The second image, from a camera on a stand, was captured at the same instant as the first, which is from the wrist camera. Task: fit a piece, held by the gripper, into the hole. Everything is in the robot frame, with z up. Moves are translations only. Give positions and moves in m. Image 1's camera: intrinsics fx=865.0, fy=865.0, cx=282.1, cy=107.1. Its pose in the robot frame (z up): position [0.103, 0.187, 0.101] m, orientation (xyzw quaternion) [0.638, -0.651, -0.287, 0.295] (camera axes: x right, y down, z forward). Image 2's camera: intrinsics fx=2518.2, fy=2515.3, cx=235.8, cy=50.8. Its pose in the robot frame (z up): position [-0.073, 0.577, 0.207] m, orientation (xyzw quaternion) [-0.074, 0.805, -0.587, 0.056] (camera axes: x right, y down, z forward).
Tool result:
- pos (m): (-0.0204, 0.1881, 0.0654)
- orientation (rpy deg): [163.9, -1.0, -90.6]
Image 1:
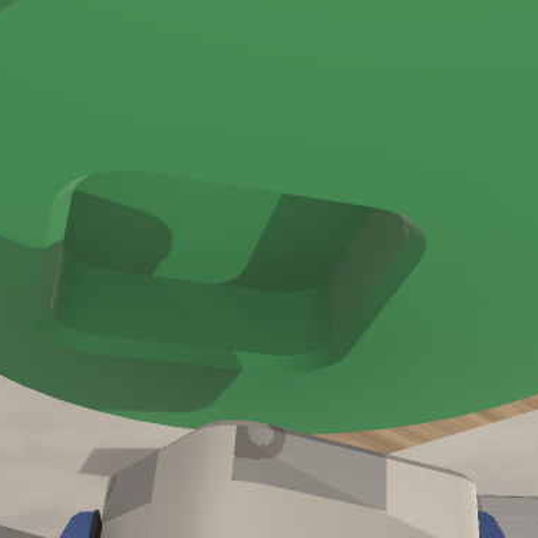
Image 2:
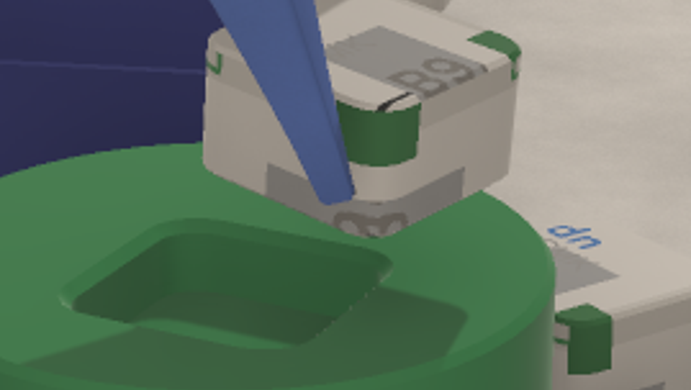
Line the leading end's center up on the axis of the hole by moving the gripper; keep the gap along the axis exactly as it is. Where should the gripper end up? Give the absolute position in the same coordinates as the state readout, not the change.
(-0.0003, 0.1963, 0.0654)

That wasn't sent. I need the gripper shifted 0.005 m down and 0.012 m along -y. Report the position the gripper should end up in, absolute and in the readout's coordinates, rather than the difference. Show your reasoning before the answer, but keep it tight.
Now at (-0.0204, 0.1881, 0.0654)
Move by (0.0000, -0.0120, -0.0050)
x: -0.0204 + 0.0000 = -0.0204
y: 0.1881 - 0.0120 = 0.1761
z: 0.0654 - 0.0050 = 0.0604
So: (-0.0204, 0.1761, 0.0604)
